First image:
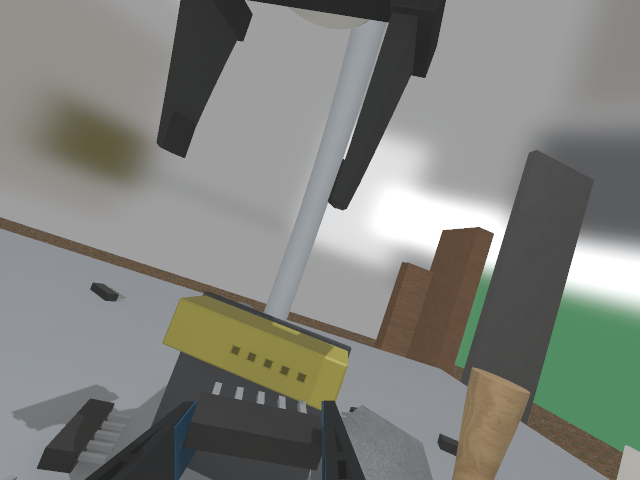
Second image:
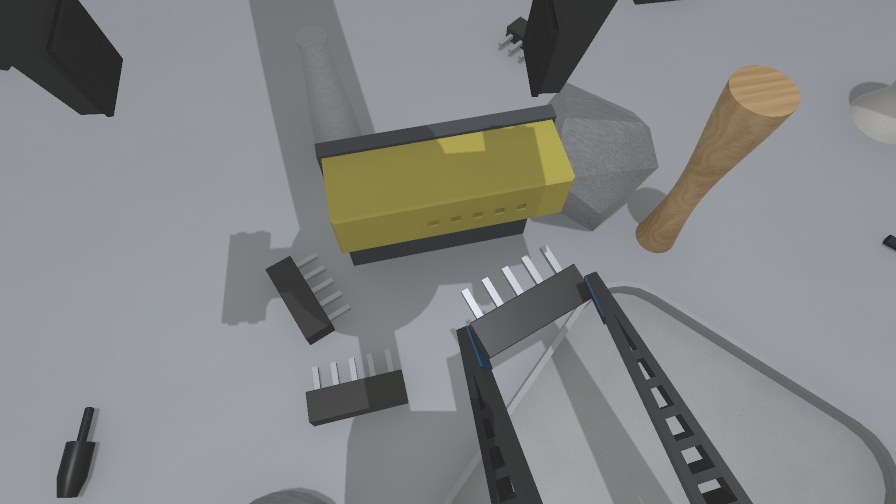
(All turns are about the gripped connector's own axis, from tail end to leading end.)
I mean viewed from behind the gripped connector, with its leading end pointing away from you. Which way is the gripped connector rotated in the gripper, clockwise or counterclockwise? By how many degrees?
clockwise, 19°

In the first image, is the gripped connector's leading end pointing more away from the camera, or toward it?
away
